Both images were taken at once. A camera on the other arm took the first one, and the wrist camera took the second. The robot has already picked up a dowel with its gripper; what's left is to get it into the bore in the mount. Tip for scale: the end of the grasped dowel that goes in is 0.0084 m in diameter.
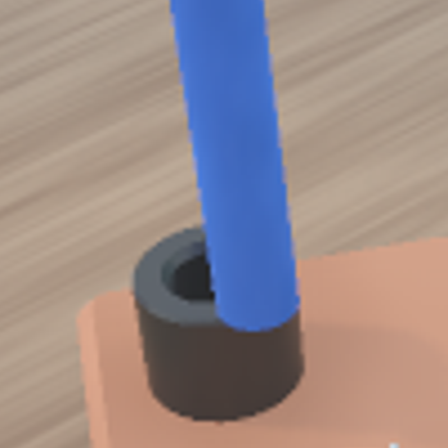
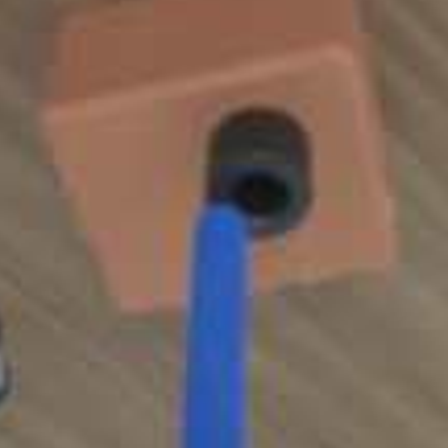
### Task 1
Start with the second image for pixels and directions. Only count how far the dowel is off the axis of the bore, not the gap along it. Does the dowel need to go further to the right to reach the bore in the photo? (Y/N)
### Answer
Y
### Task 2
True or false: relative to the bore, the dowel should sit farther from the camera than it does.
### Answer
False
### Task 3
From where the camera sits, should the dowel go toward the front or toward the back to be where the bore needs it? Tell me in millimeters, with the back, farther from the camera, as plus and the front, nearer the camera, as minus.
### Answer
-5.5 mm
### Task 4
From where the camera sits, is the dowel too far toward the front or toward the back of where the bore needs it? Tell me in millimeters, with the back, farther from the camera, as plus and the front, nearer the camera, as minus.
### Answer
+5.5 mm
